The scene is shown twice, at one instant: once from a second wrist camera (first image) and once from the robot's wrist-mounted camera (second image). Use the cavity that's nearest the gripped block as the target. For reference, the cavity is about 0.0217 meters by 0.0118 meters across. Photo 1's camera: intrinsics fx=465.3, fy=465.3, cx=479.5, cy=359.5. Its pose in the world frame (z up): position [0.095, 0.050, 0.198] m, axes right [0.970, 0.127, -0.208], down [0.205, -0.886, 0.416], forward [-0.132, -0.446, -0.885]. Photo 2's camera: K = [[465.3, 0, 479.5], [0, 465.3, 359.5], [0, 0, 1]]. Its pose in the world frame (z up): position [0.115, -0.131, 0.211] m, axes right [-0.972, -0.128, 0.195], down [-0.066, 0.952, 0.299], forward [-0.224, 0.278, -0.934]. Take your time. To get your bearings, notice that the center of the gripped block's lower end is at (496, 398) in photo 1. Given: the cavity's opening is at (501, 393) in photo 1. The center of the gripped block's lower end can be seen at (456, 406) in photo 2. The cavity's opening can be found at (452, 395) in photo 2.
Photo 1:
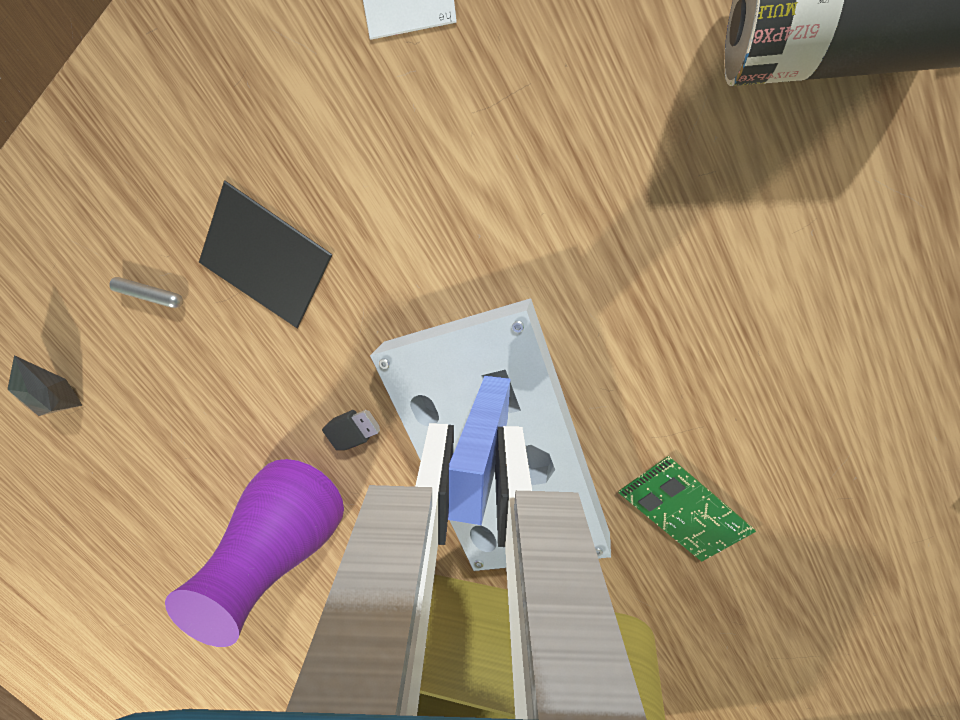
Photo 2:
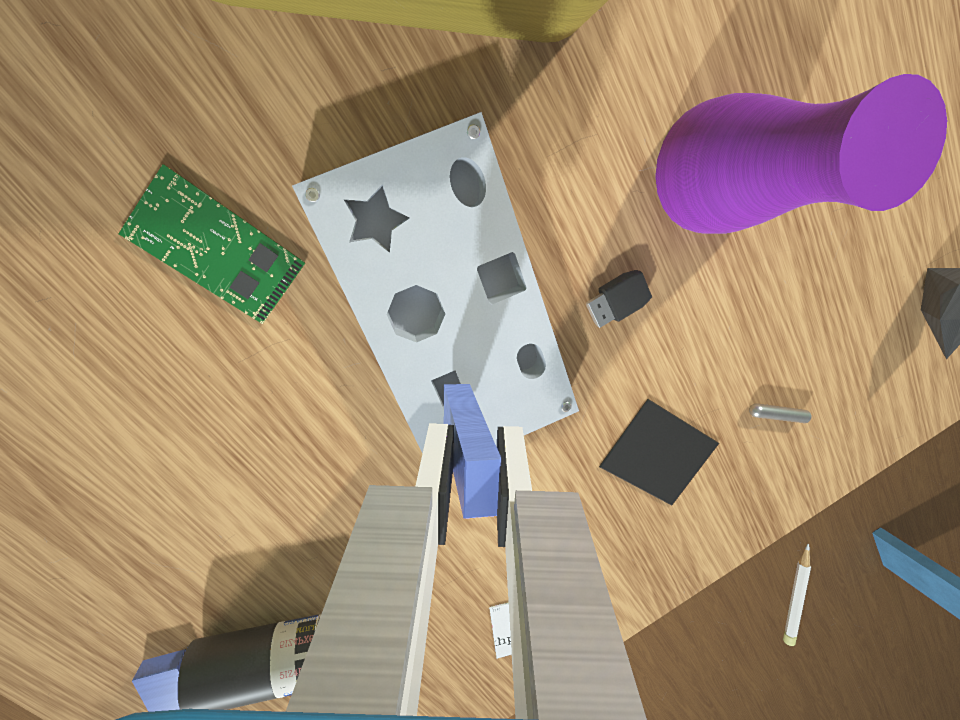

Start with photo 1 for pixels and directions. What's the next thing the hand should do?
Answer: Turn the gripped block 22 deg counterclockwise, as seen from its tail end. Move the gripped block 0.12 cm right and 0.15 cm to the far side. Then push it straight in.
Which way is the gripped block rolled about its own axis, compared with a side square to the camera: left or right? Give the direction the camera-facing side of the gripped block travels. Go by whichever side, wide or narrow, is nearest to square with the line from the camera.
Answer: left
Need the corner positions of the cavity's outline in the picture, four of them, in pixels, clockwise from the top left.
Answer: (481, 375), (505, 369), (521, 410), (497, 415)
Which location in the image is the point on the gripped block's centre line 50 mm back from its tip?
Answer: (473, 469)
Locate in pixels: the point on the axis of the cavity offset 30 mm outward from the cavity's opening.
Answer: (488, 429)
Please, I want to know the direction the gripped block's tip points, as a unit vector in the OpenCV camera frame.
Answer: [0.19, -0.41, 0.89]
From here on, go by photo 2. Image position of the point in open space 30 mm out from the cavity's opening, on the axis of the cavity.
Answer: (462, 424)
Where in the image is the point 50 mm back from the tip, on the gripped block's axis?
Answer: (474, 465)
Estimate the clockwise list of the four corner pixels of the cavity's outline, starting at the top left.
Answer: (430, 380), (455, 370), (472, 410), (448, 420)
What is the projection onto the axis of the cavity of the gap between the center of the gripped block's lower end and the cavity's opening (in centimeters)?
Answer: 0.81 cm
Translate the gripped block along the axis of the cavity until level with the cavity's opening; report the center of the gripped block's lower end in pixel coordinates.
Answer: (453, 399)
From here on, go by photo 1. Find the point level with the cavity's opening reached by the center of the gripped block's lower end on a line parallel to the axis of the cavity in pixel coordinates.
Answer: (499, 389)
